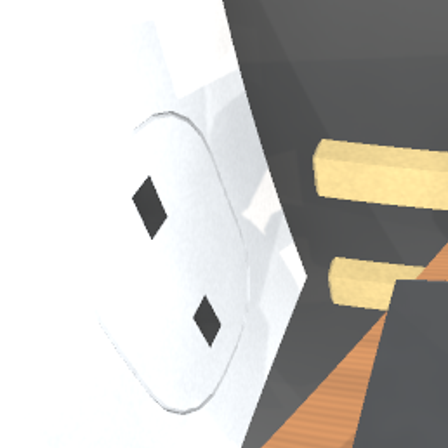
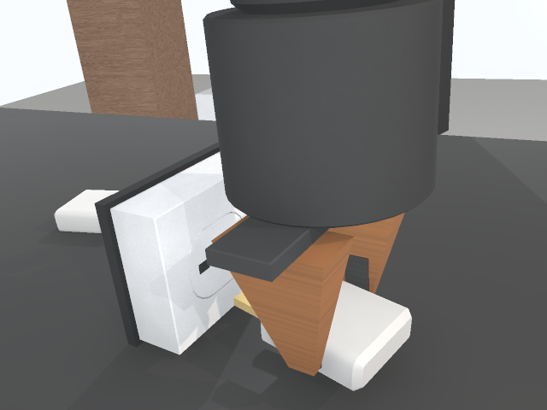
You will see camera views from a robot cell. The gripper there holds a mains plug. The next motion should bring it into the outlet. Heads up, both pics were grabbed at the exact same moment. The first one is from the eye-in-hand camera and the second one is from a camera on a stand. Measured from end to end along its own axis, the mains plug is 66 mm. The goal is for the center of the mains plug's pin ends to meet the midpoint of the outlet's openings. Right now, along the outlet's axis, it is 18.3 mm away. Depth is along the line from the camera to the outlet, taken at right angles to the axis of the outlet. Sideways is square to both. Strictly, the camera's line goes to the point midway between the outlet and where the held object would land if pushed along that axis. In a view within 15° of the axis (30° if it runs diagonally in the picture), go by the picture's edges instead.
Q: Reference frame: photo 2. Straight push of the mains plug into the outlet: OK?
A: Not yet. Swing the mains plug's rear end 9° up in the image and 4° away from the camera, pivoting on its tip. Move the mains plug 9 mm up in the image and 7 mm towards the camera. Then push it straight in.
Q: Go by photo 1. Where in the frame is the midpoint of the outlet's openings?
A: [179, 269]
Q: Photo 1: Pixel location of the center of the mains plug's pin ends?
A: [324, 228]
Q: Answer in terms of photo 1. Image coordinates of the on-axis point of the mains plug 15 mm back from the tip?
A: [431, 240]
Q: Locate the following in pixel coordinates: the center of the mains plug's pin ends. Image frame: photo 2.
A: [255, 285]
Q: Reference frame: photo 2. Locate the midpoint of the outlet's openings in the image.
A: [219, 254]
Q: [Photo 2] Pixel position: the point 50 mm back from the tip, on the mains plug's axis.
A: [351, 332]
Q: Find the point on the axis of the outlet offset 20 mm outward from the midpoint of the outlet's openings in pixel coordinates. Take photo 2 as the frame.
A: [256, 263]
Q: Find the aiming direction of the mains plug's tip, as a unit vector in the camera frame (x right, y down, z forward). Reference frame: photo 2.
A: [-0.76, -0.28, 0.59]
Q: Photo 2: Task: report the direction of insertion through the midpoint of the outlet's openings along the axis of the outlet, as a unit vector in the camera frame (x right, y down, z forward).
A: [-0.85, -0.15, 0.51]
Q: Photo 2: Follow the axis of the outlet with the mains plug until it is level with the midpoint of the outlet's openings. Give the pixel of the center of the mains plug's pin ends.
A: [222, 276]
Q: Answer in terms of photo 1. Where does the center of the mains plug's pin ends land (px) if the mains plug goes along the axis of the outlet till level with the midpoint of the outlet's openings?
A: [212, 216]
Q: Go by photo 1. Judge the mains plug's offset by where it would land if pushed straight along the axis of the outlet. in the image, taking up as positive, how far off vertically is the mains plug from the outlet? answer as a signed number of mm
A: +8 mm
